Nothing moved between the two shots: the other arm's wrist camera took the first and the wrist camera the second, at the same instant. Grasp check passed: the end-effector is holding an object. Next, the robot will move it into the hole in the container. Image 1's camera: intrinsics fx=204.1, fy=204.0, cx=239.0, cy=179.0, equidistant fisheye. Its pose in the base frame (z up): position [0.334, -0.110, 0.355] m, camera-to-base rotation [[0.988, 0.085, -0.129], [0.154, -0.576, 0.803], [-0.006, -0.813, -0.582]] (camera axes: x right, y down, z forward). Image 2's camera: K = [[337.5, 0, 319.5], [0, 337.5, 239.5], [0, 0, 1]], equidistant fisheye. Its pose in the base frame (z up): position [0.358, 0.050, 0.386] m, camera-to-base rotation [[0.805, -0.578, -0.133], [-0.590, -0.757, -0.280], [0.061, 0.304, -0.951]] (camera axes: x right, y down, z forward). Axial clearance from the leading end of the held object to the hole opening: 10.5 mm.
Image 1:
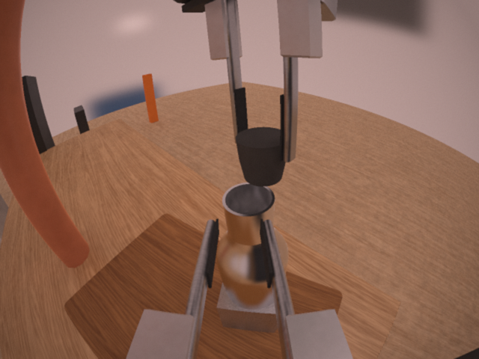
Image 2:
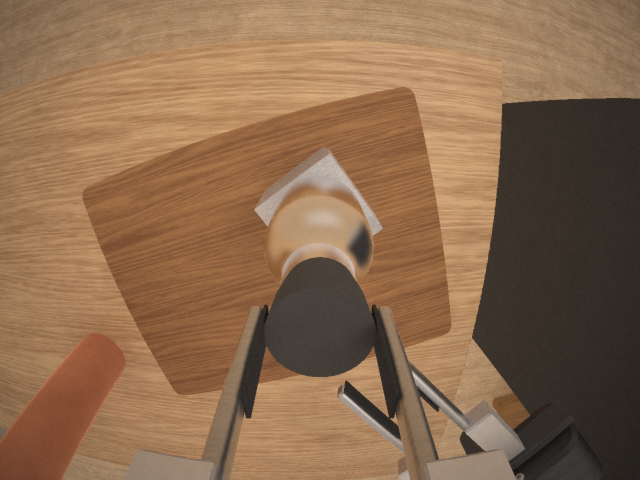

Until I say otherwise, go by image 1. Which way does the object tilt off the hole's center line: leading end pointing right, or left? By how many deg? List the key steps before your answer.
Leading end at [263, 175]
20 mm back along its center line: [262, 148]
If it were straight, that would be at [262, 148]
The difference has a component of 0.0 px right
At about 1.62 px/mm, that's 0.0 / 1.62 = 0.0 mm
Its back end leans asin(0.0 / 20) = 0° that way
Final answer: 0°
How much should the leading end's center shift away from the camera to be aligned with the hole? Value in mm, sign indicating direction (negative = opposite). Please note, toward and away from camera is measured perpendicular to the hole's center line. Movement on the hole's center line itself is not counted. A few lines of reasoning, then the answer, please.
Image 1: leading end at [263, 175], hole at [248, 197]
Image 2: leading end at [319, 289], hole at [318, 308]
Let g be the gap along the axis, d the offset away from image 1's camera, and s the offset to the right in image 1
s ≈ 10.3 mm
In image 1 it looks 14.3 mm out along the axis: 0.76 g + 0.64 d - 0.03 s = 14.3
In image 2 it looks -6.8 mm out along the axis: 0.53 g - 0.62 d - 0.58 s = -6.8
Solving: g = 10.5 mm, d = 10.3 mm
Final answer: -10.3
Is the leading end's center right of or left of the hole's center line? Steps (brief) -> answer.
Leading end at [263, 175], hole at [248, 197]
Gap along the axis ≈ 10.5 mm
Pushed straight in, it lands at [263, 187]
Its miss has a component of 15.3 px right
Scale that way ≈ 1.48 px/mm
Offset = 15.3 / 1.48 = 10.3 mm
Final answer: Right
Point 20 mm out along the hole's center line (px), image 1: [246, 172]
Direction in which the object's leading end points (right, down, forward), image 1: [0.08, 0.82, 0.57]
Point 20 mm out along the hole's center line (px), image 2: [318, 338]
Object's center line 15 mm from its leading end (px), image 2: [319, 312]
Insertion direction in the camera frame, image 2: [0.00, -0.35, 0.94]
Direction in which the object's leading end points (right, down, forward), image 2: [0.00, -0.35, 0.94]
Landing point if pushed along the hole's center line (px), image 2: [319, 276]
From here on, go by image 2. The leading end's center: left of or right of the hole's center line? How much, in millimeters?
0.6 mm right
